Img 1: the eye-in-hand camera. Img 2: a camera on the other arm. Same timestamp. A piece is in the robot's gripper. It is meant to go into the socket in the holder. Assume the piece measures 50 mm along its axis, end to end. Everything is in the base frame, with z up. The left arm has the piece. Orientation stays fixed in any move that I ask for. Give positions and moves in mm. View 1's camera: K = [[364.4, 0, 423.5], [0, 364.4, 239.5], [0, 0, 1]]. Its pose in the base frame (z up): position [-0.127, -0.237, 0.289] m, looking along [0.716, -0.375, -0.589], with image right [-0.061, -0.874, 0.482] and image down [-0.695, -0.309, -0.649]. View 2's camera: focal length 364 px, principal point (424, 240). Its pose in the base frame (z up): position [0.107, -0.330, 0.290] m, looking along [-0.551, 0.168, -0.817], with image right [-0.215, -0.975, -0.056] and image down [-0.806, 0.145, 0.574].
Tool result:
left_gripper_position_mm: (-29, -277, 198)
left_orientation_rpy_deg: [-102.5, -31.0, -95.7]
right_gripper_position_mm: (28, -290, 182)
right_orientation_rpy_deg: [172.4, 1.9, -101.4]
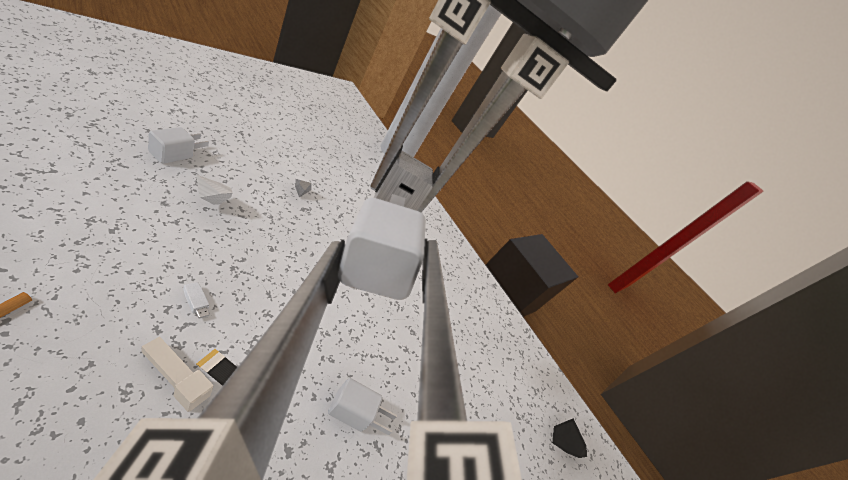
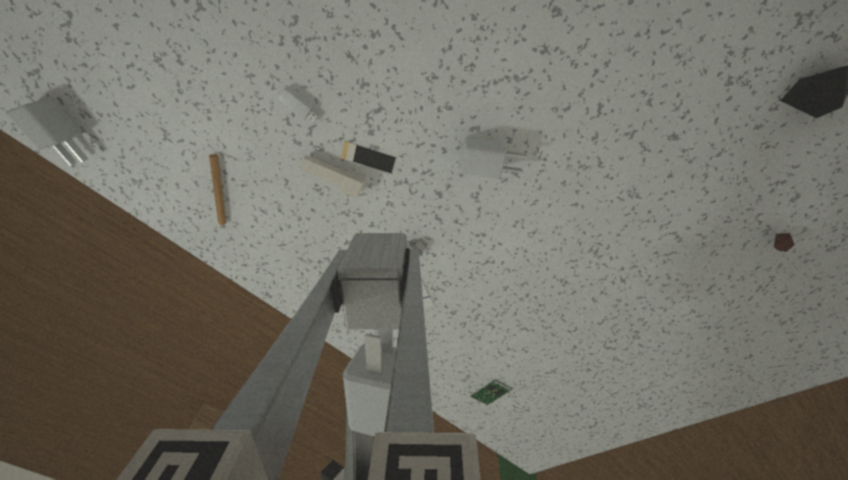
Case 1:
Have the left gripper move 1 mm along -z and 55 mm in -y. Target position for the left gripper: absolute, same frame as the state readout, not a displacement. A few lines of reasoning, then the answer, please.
Now at (-29, -277, 198)
Move by (0, -55, -1)
x: -29 + 0 = -29
y: -277 - 55 = -332
z: 198 - 1 = 197
Answer: (-29, -332, 197)
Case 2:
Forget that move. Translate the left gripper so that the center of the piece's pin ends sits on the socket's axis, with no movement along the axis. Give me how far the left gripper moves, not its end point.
(0, -1, 1)
